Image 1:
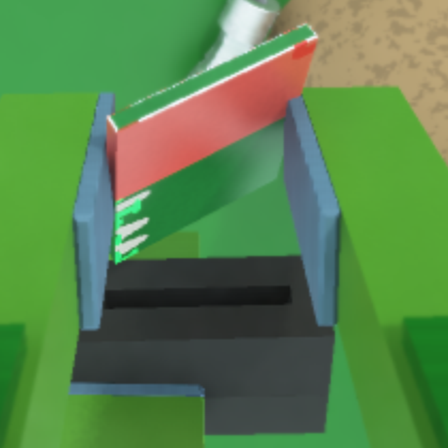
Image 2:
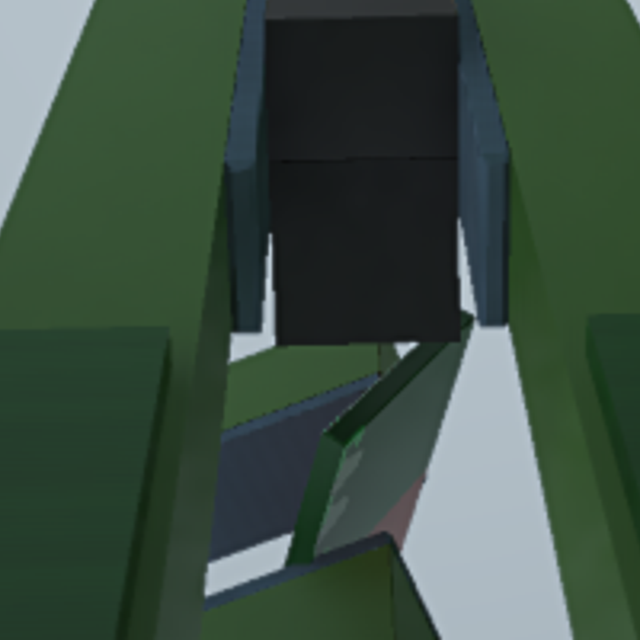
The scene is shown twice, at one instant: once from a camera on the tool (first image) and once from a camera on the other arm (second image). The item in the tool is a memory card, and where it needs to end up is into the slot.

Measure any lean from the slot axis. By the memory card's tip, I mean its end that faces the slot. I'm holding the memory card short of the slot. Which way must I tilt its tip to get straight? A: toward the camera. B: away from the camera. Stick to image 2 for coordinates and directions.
B

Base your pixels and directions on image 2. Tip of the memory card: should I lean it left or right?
Left.

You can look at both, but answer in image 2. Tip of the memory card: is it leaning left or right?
Right.

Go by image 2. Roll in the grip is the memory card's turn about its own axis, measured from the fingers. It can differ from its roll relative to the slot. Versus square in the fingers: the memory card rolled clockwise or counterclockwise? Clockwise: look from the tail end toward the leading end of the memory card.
counterclockwise

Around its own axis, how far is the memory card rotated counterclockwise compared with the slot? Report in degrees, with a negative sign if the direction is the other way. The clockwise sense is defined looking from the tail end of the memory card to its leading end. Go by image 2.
31
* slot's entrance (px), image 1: (197, 297)
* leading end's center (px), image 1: (194, 214)
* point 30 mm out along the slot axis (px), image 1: (190, 136)
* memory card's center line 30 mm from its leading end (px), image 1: (214, 85)
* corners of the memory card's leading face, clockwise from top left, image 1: (107, 250), (267, 167), (276, 179), (115, 264)
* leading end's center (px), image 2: (406, 368)
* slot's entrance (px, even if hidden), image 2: (362, 229)
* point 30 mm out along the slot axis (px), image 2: (368, 549)
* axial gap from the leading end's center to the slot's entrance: 13 mm
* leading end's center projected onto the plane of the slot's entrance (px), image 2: (404, 228)
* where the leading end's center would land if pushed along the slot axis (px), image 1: (196, 275)

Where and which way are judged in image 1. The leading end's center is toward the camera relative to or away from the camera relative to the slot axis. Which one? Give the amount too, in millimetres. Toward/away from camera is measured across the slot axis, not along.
away, 3 mm

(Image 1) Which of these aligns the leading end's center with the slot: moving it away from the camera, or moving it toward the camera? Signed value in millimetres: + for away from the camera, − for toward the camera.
-3
